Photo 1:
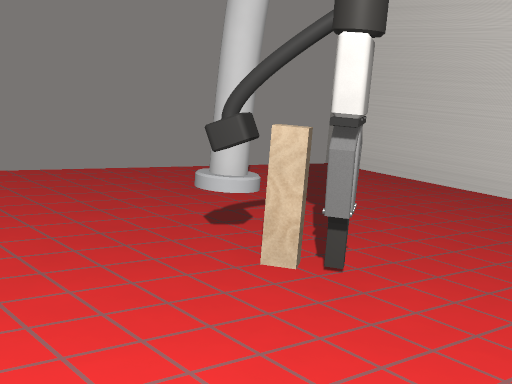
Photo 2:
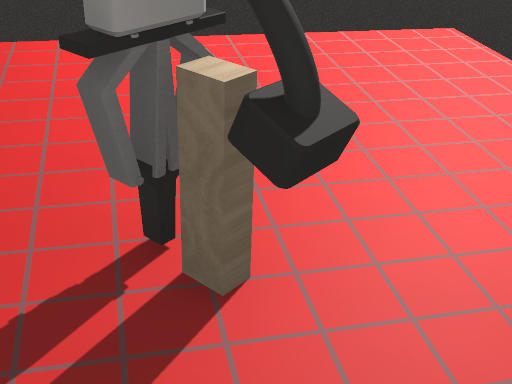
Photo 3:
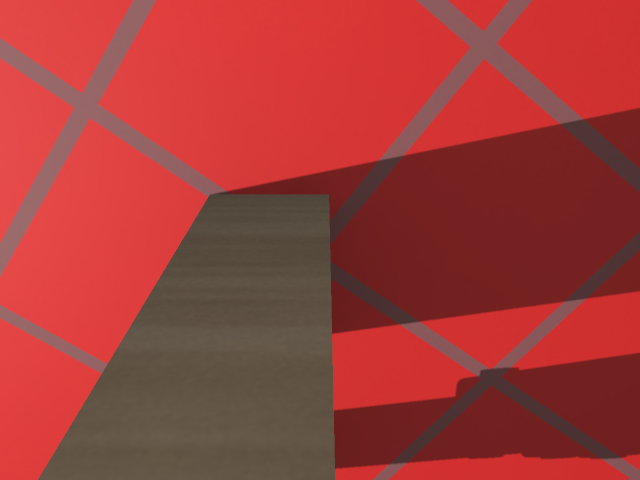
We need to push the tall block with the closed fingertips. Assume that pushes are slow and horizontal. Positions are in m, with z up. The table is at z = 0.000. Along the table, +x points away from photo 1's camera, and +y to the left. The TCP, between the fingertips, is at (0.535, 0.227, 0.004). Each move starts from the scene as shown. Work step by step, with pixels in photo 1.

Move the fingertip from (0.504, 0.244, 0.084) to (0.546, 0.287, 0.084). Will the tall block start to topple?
Center of mass: (286, 195)
Path: (326, 172) to (268, 161)
The push is 0.084 m up, and the edge of the base is 0.012 m past the center of mass.
Tipping takes table friction over about 0.1, and most tables have more.
Answer: Yes

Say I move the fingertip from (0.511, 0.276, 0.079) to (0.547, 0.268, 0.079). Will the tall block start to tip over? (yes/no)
Center of mass: (286, 195)
Path: (283, 173) to (290, 168)
The push is 0.079 m up, and the edge of the base is 0.011 m past the center of mass.
Tipping takes table friction over about 0.1, and most tables have more.
Answer: yes
